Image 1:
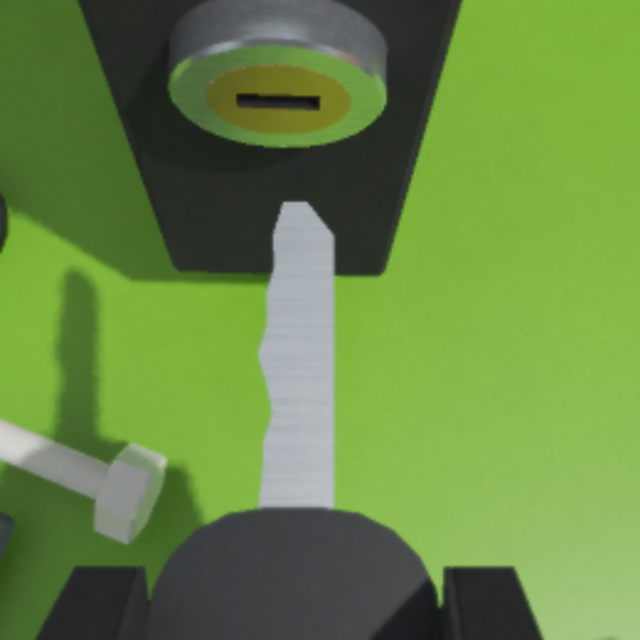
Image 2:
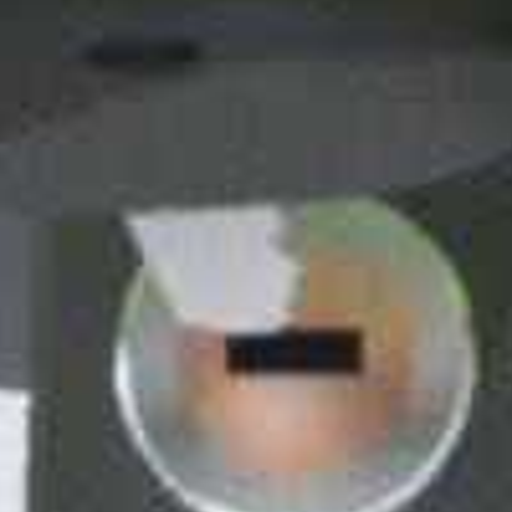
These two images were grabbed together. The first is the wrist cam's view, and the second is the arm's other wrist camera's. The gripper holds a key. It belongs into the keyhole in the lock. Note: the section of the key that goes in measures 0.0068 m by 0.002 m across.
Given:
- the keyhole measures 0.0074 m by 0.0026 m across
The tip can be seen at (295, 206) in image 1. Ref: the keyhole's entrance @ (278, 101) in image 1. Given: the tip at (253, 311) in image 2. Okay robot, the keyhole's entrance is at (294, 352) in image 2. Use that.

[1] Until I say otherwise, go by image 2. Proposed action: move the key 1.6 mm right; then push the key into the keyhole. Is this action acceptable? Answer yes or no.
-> No. Twist the key 3 deg clockwise, as seen from its back end. Then make that move, and slide it straight in.
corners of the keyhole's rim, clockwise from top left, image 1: (235, 92), (320, 95), (319, 110), (237, 107)
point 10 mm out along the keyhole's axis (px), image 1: (276, 213)
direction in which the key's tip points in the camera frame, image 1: [0.00, -1.00, 0.02]
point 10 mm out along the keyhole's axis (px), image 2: (285, 316)
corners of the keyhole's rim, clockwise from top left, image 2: (226, 327), (364, 327), (364, 376), (225, 376)
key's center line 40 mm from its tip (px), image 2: (167, 77)
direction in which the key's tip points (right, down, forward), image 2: [0.06, 0.35, 0.93]
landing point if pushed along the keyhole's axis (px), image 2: (264, 343)
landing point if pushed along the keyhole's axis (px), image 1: (297, 104)
